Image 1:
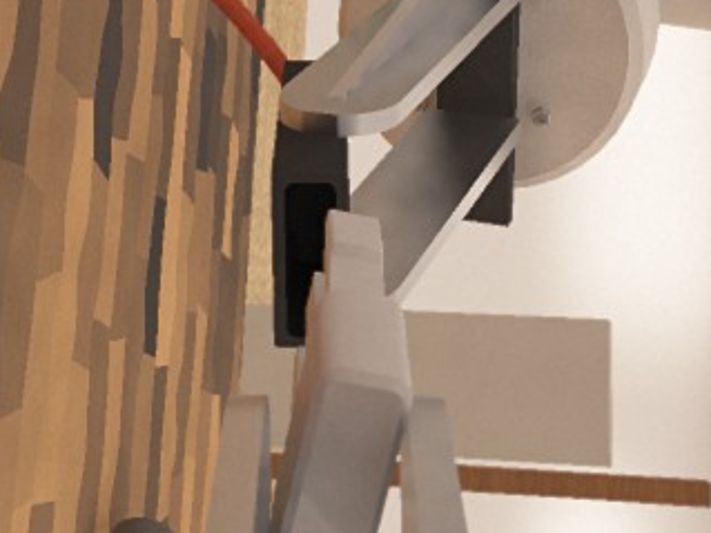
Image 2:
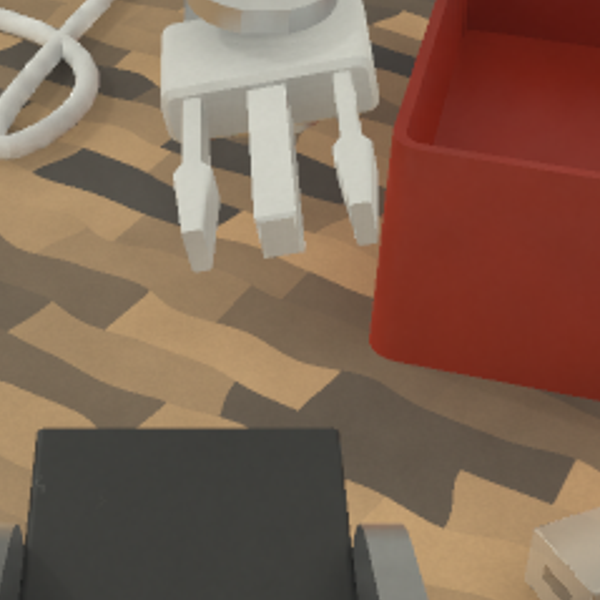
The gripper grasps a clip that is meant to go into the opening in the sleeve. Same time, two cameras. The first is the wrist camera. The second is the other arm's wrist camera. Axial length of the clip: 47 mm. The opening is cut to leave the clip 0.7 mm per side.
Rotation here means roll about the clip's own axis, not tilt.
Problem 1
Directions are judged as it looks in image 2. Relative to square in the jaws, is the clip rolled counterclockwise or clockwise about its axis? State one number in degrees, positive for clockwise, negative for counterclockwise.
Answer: -12.4
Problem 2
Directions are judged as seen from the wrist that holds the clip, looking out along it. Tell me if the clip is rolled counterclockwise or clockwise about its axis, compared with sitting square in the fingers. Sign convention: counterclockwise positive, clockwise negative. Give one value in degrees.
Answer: -12.4
